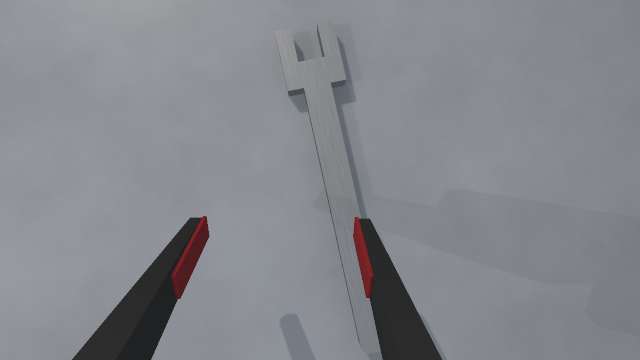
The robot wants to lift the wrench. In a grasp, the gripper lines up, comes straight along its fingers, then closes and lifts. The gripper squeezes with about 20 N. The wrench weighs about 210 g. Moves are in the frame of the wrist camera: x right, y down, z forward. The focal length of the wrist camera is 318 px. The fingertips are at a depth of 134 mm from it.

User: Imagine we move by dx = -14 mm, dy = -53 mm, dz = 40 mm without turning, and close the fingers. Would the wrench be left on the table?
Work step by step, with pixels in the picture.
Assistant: Open fingertips: (208, 118) and (320, 120)
Their height above the table: 7 mm
Way in: a finger hits the wrench at (320, 131).
Answer: Yes.

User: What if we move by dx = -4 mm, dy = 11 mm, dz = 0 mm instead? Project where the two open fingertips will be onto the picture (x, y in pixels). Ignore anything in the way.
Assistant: (199, 252) and (345, 252)

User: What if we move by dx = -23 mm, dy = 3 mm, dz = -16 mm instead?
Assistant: (130, 239) and (296, 240)

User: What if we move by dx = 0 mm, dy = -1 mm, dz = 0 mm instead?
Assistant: (208, 223) and (353, 224)

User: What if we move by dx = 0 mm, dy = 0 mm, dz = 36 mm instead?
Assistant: (232, 216) and (346, 216)

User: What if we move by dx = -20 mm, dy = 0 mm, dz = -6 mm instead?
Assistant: (153, 227) and (306, 228)

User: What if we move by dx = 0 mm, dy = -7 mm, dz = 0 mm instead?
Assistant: (208, 208) and (353, 209)

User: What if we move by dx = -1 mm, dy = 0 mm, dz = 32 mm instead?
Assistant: (227, 217) and (344, 217)

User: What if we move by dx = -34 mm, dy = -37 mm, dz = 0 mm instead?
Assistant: (127, 136) and (274, 139)
